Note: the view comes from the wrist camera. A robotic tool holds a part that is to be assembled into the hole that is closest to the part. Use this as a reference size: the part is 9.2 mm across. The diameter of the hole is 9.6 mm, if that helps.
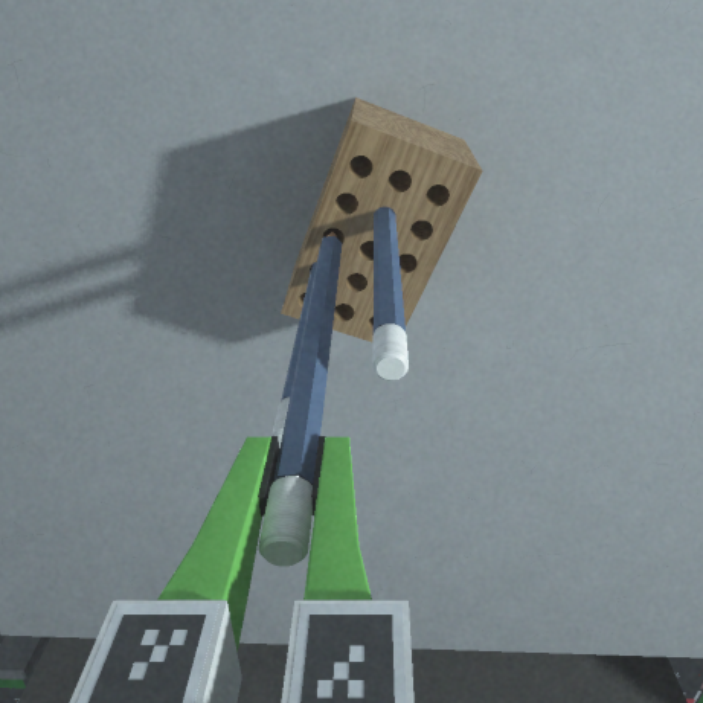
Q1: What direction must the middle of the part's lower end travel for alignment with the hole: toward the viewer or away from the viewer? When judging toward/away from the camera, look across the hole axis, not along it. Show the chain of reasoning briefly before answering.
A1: Leading end at (333, 232), hole at (333, 238)
Gap along the axis ≈ 1.2 mm
Pushed straight in, it lands at (333, 231)
Its miss has a component of 6.7 px toward the viewer
Scale that way ≈ 2.11 px/mm
Offset = 6.7 / 2.11 = 3.2 mm
Answer: away
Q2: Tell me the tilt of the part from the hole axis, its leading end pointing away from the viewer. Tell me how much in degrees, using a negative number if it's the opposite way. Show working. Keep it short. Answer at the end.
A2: Leading end at (333, 232)
50 mm back along its center line: (323, 293)
If it were straight, that would be at (322, 293)
The difference has a component of 0.2 px toward the viewer
At about 2.52 px/mm, that's 0.2 / 2.52 = 0.1 mm
Its rear end leans asin(0.1 / 50) = 0° that way
Answer: 0
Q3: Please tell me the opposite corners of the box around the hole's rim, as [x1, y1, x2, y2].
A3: [322, 227, 344, 248]
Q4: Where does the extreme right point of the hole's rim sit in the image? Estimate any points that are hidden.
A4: (344, 240)
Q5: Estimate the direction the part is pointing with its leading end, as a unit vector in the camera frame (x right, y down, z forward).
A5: [-0.01, -0.43, 0.90]
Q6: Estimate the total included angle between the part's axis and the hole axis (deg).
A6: 0
